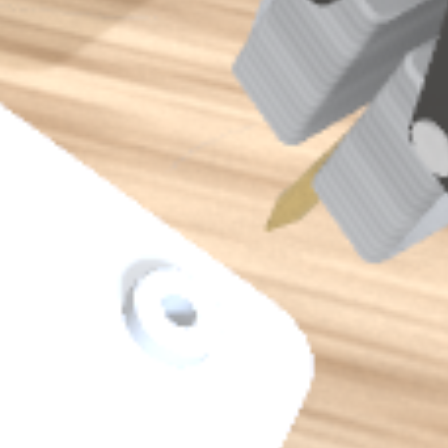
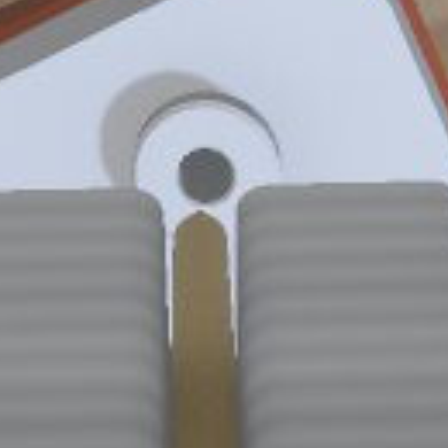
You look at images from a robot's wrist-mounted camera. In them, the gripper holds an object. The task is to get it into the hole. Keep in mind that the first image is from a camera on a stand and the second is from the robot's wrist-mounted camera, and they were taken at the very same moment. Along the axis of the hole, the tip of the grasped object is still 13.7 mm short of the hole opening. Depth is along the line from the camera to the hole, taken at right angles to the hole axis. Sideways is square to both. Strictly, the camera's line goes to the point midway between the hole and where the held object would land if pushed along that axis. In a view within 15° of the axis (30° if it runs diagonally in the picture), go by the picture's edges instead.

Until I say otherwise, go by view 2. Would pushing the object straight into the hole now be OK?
No. Swing the object's rear end 4 degrees to the left, pivoting on its tip. Shift the object 0.002 m further from the camera. Then push it straight in.
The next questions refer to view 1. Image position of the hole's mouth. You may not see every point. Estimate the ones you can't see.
[180, 308]
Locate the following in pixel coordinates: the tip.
[266, 229]
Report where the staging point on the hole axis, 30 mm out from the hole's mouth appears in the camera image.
[339, 129]
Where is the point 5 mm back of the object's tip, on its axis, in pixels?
[294, 203]
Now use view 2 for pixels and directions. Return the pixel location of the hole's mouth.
[204, 176]
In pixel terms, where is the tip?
[199, 213]
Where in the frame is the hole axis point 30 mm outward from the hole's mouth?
[166, 352]
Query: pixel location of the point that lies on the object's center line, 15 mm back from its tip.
[202, 314]
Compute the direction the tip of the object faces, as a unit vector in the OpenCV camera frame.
[-0.02, -0.44, 0.90]
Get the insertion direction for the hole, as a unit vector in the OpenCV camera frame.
[0.05, -0.42, 0.91]
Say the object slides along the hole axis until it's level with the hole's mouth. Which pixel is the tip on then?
[213, 149]
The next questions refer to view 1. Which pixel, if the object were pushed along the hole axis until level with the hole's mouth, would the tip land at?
[196, 307]
